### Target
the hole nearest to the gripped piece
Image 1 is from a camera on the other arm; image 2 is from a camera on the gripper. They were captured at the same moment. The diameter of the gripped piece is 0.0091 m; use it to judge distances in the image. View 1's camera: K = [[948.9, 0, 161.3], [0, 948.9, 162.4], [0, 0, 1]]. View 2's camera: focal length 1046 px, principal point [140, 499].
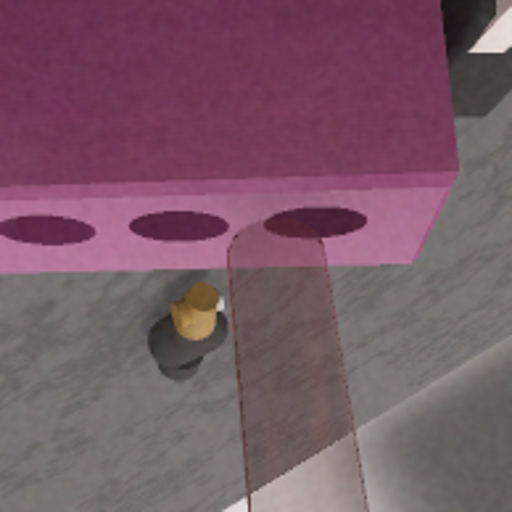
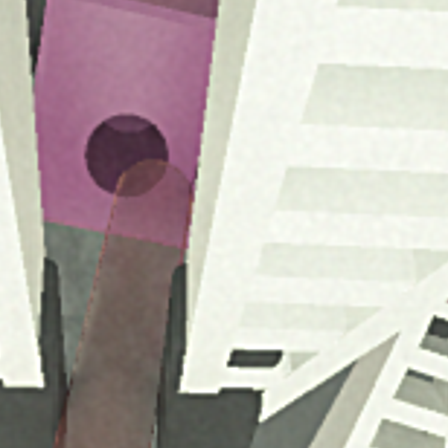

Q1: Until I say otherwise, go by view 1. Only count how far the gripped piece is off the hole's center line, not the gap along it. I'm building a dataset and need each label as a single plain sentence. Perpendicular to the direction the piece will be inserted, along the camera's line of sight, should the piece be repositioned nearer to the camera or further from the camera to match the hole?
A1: It should be repositioned further from the camera.
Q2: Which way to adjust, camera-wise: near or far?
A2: Far.
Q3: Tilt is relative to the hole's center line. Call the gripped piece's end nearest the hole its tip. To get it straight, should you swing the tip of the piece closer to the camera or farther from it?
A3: closer
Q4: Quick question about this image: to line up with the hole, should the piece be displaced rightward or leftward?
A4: It should be displaced rightward.
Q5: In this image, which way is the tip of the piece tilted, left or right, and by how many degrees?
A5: Left, 5 degrees
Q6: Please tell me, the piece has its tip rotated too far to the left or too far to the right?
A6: Too far to the left.
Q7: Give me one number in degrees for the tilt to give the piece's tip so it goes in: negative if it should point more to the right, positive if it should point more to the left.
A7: -5°
